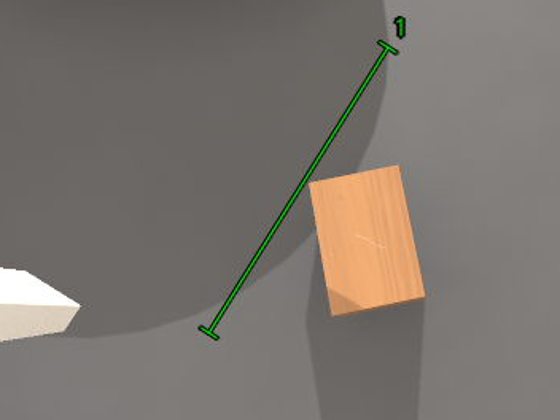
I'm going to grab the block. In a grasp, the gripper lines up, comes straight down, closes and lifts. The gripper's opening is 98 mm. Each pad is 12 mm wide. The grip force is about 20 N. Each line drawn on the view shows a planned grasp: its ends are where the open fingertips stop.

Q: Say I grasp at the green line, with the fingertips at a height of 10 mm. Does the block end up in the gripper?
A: No.
